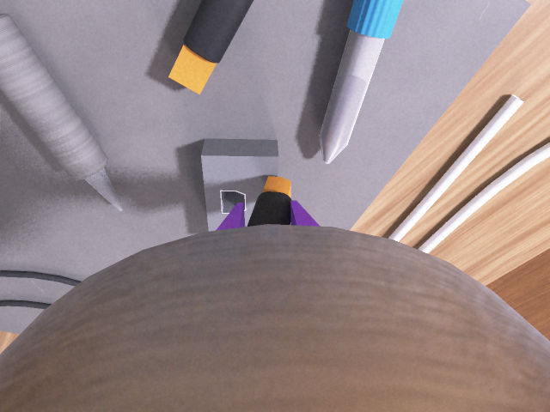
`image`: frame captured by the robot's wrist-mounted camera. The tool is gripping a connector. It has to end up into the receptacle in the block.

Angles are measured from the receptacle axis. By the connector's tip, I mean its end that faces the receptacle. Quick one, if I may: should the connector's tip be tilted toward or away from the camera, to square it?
Toward

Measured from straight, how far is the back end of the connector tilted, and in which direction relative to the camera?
5°, toward the camera

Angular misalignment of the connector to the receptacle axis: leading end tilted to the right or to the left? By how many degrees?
right, 11°

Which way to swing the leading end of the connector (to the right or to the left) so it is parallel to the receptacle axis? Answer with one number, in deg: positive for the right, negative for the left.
-11

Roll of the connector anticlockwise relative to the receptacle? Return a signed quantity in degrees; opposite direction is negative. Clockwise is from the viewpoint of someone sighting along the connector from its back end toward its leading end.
+3

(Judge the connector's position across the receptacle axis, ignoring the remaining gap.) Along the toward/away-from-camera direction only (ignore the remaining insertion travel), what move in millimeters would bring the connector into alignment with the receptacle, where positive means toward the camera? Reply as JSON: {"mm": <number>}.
{"mm": -12}

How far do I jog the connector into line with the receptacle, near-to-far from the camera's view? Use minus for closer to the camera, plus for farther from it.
+12 mm

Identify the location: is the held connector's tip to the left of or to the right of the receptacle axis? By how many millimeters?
right, 24 mm
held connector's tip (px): [279, 189]
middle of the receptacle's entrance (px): [233, 202]
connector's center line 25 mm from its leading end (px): [271, 217]
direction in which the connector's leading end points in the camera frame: [0.16, -0.56, 0.82]
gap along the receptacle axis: 4 mm
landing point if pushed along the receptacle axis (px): [279, 184]
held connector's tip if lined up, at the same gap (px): [233, 207]
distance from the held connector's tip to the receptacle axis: 27 mm
